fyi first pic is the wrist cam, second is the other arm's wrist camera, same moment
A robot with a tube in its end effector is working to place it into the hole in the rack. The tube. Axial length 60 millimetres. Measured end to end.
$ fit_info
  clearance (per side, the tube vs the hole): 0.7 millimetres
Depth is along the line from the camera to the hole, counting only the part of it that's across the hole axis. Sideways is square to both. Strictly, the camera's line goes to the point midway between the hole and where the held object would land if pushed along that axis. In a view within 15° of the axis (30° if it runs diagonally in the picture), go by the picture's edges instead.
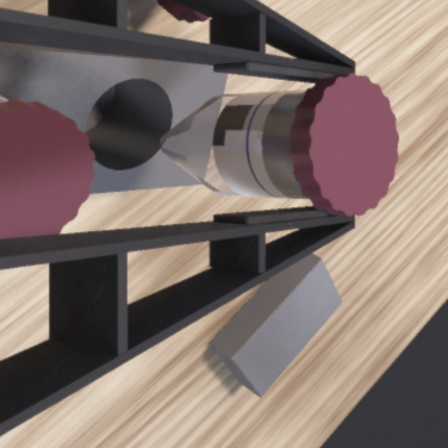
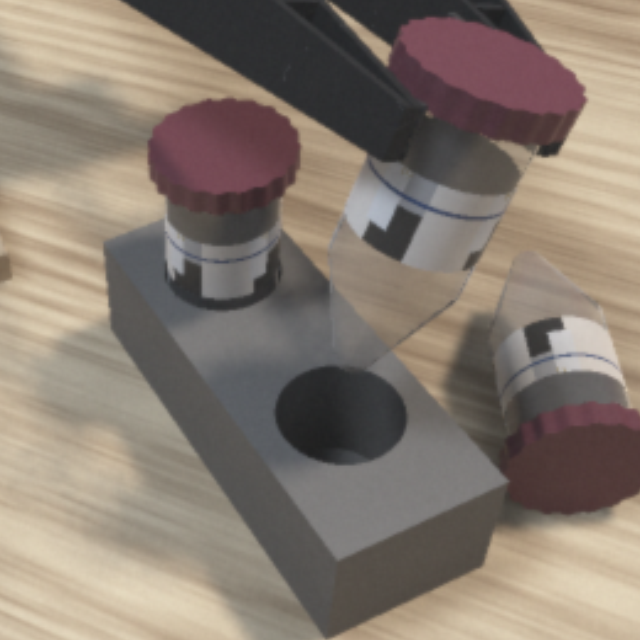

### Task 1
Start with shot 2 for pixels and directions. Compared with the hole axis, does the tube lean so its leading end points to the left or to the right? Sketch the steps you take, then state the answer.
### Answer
Leading end at (348, 362)
50 mm back along its center line: (466, 119)
If it were straight, that would be at (376, 140)
The difference has a component of 88.5 px to the right
At about 6.7 px/mm, that's 88.5 / 6.7 = 13.2 mm
Its rear end leans asin(13.2 / 50) = 15° that way, so its leading end points to the left
Answer: left
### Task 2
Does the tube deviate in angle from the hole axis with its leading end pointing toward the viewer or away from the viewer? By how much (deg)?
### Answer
13° toward
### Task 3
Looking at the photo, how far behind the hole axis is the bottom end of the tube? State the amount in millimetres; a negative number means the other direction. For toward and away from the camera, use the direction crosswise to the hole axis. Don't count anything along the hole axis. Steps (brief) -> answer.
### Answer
Shot 2: leading end at (348, 362), hole at (340, 413)
Shot 1: leading end at (169, 144), hole at (131, 124)
Let g be the gap along the axis, d the offset away from shot 2's camera, and s the offset to the right in shot 2
s ≈ 0.4 mm
In shot 2 it looks 9.4 mm out along the axis: 0.65 g + 0.76 d = 9.4
In shot 1 it looks 10.1 mm out along the axis: 0.64 g - 0.75 d + 0.18 s = 10.1
Solving: g = 15.1 mm, d = -0.5 mm
Answer: -0.5
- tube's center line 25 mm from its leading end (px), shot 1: (240, 144)
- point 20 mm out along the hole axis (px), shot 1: (180, 151)
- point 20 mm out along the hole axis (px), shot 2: (349, 342)
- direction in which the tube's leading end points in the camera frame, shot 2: [-0.22, 0.72, 0.66]
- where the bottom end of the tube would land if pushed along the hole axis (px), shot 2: (342, 415)
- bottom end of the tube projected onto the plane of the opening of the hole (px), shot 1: (133, 124)
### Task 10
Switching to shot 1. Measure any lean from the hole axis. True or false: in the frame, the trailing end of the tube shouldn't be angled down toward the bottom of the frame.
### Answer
False
